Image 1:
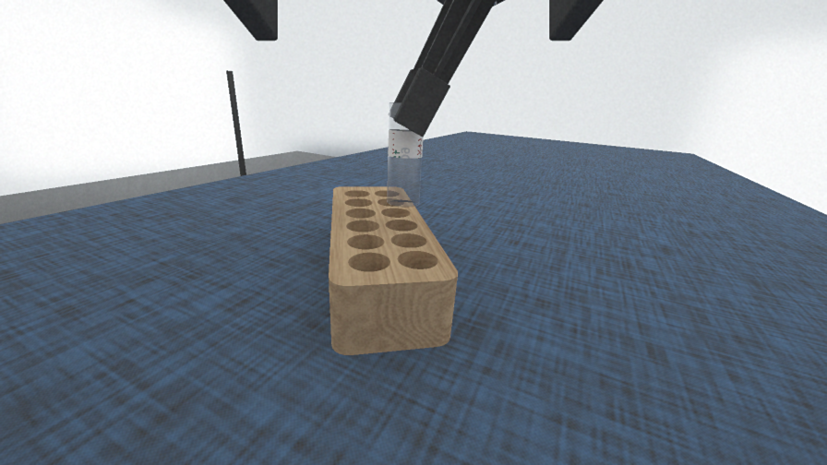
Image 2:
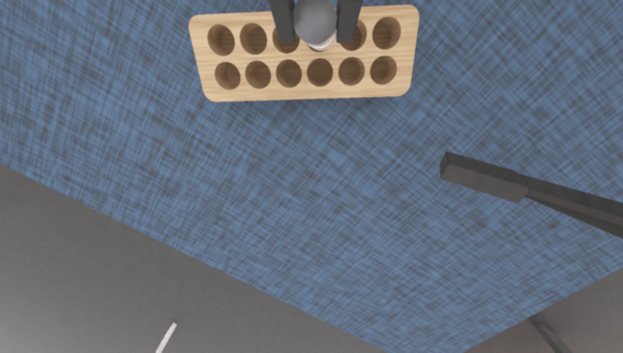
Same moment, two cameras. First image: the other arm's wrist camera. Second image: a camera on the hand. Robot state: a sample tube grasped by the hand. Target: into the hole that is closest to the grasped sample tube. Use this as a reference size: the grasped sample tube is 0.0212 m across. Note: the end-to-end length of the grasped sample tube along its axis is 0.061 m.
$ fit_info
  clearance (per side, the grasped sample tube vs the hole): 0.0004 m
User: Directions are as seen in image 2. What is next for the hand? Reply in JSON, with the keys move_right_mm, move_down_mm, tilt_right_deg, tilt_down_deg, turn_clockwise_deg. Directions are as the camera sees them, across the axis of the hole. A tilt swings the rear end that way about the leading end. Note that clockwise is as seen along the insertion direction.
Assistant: {"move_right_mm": -1.9, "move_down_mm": 0.0, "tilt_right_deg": 3, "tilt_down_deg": 0, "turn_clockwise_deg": 0}
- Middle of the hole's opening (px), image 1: (401, 225)
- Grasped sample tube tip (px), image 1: (403, 203)
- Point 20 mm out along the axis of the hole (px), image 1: (402, 196)
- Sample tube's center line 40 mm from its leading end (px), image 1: (405, 140)
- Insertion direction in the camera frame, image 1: [-0.06, 0.93, 0.38]
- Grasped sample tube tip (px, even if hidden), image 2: (321, 34)
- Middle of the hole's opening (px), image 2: (319, 36)
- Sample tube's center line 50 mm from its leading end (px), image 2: (316, 23)
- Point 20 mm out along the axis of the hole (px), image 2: (318, 33)
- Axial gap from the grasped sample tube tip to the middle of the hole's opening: 15.8 mm
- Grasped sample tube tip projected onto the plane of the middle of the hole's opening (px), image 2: (321, 36)
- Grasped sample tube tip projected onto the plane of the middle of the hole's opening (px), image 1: (402, 226)

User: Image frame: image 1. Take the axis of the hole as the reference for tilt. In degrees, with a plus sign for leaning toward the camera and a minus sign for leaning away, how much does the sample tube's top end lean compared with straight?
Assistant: -2°

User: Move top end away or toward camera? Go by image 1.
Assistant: toward
